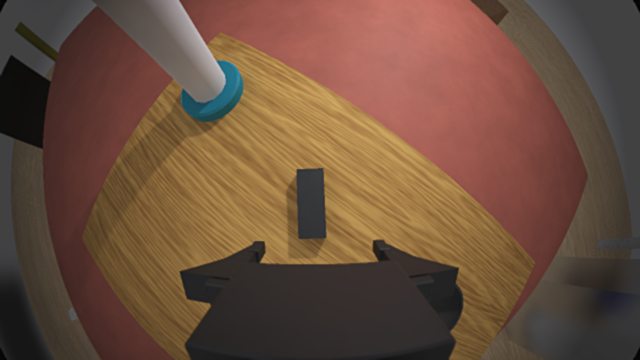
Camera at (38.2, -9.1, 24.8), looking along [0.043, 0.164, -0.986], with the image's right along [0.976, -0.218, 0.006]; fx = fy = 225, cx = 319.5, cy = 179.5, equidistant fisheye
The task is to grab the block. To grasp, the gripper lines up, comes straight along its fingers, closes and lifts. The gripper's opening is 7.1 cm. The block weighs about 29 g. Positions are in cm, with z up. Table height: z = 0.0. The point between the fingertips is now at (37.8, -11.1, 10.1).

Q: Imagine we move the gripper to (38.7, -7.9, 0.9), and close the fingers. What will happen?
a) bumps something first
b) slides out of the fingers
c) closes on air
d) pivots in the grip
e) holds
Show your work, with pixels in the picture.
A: Open fingertips: (287, 205) and (353, 204)
Their height above the table: 0.9 cm
Way in: clear.
The fingers overlap it by 0.7 cm from their tips.
Width at the pads: 2.9 cm
Once gripped, the pads press on it head-on.
Weight: about 29 g
Center of mass: (311, 203)
The pads can hold that.
Answer: e
